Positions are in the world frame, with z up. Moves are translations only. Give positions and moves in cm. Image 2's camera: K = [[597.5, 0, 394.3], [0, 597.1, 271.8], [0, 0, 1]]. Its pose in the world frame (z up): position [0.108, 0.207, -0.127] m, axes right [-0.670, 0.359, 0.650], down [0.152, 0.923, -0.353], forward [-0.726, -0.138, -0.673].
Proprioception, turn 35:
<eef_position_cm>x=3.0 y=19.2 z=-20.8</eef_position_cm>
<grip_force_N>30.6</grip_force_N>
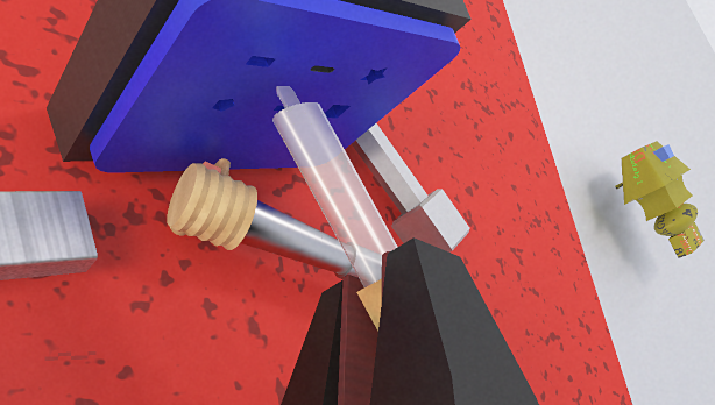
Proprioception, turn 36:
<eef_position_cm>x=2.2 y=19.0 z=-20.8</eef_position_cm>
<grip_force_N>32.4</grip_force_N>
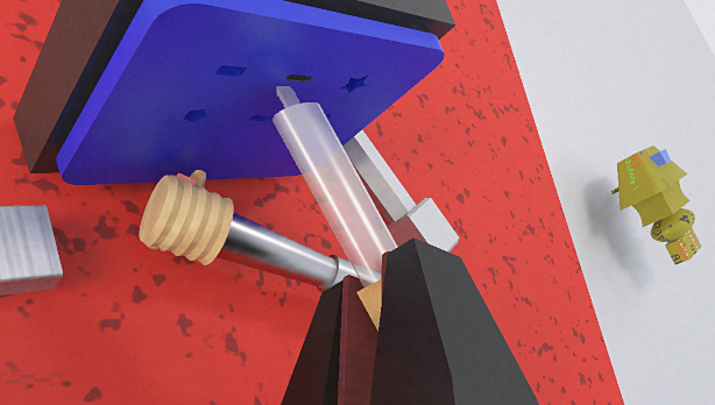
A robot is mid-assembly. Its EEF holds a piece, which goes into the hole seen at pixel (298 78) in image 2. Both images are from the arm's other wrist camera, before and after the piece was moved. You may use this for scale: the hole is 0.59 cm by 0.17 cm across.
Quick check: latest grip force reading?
32.4 N
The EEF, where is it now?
x=2.2 y=19.0 z=-20.8
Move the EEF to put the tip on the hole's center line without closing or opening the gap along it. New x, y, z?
x=2.0 y=19.0 z=-20.5
